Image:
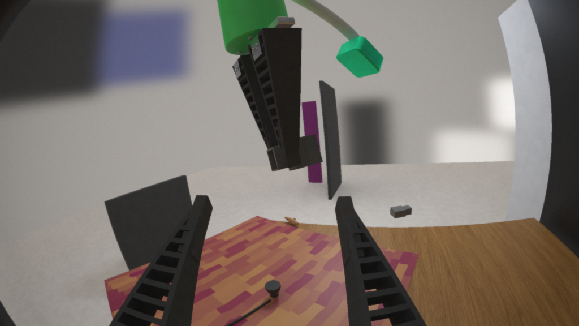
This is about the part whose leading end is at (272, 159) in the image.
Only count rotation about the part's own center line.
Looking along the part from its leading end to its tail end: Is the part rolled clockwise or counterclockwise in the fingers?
Counterclockwise
